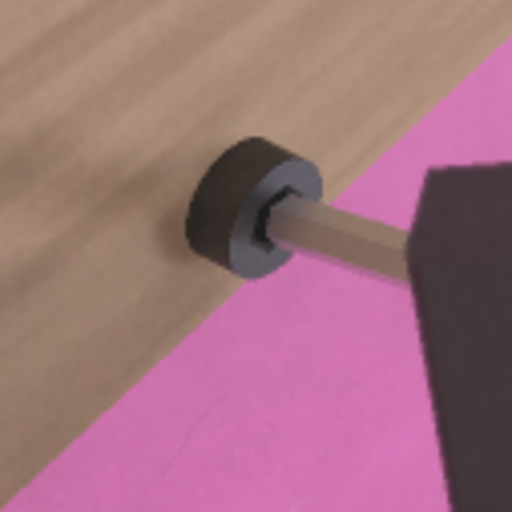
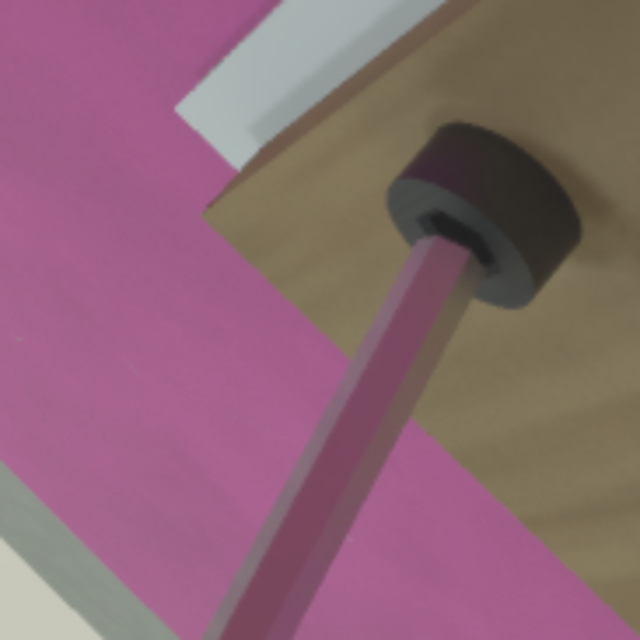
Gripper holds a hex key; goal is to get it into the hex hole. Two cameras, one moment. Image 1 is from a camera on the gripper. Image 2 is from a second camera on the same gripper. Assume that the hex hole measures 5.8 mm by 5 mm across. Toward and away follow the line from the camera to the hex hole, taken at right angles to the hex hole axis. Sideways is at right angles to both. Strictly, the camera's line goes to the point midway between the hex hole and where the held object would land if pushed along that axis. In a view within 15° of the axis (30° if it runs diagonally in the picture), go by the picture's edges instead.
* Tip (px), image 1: (283, 219)
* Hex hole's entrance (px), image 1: (277, 219)
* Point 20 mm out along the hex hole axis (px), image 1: (448, 305)
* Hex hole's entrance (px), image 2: (458, 244)
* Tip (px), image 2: (453, 252)
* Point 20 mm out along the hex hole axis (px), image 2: (271, 465)
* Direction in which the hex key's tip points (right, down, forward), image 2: [0.48, -0.83, 0.26]
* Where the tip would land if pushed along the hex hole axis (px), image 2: (458, 246)
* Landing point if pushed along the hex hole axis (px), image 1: (278, 217)

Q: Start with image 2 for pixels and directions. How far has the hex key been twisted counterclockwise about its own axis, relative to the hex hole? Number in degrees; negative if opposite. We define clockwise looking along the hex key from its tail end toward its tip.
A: -8.8

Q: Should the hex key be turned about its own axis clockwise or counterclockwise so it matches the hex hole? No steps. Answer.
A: Counterclockwise

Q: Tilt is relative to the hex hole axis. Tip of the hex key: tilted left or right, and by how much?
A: Left by 11.3°

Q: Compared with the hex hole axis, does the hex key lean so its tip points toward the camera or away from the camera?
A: Toward

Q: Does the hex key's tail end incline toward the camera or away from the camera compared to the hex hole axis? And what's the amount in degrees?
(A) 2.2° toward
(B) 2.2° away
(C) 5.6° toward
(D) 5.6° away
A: B

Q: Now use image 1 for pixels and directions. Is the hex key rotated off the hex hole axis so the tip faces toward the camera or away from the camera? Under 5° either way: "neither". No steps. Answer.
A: Away
